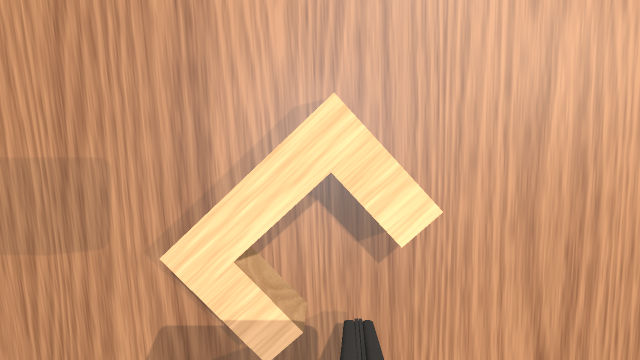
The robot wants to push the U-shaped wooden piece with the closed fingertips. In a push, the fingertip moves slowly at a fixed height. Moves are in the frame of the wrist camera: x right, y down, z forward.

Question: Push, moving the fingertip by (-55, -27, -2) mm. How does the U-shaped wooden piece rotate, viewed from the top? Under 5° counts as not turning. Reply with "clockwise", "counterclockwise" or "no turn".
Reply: clockwise
